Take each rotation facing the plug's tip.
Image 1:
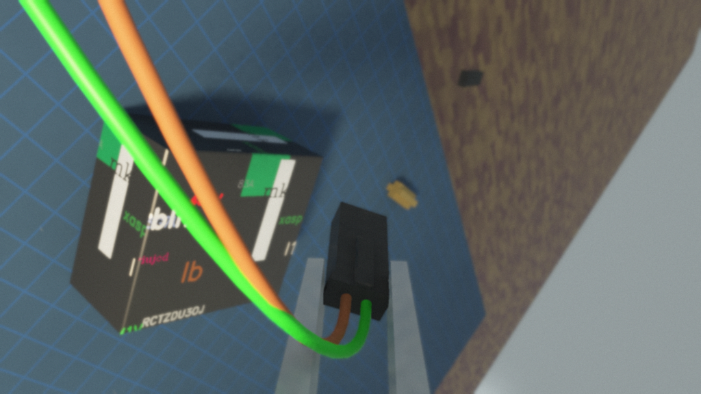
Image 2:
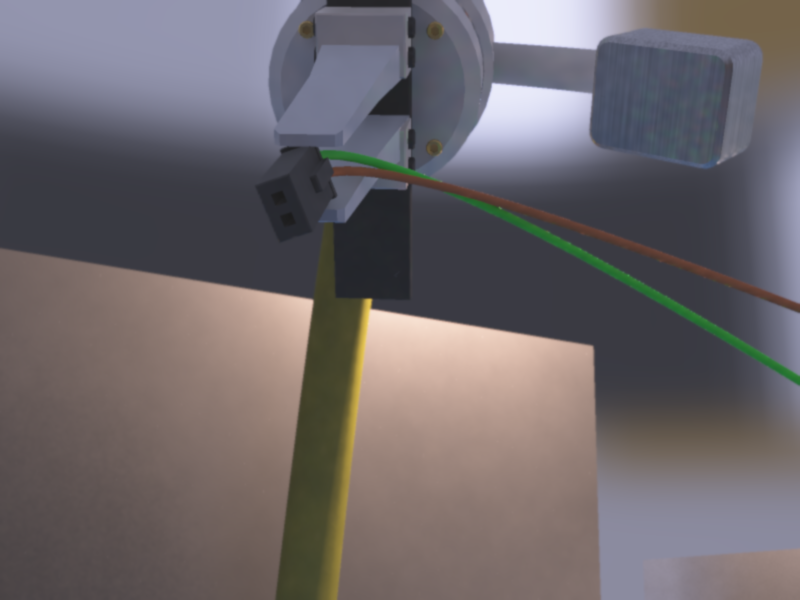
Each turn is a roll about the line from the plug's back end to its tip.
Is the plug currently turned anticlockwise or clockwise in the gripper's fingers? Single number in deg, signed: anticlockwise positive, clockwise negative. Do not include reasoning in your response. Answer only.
20
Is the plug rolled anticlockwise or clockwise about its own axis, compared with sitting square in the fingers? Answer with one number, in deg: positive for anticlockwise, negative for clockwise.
20
